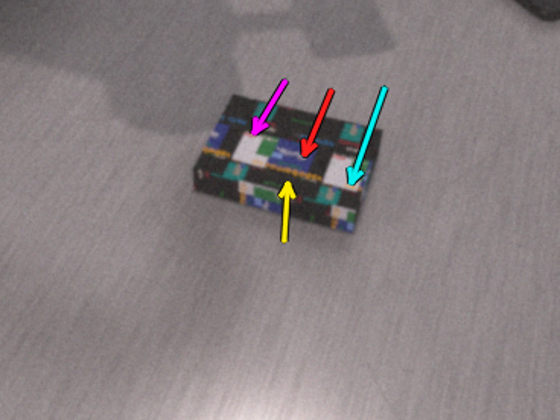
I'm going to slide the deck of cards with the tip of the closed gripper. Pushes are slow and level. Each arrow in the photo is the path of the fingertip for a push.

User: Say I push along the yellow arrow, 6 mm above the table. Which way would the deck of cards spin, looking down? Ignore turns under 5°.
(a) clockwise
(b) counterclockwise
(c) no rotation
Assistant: c
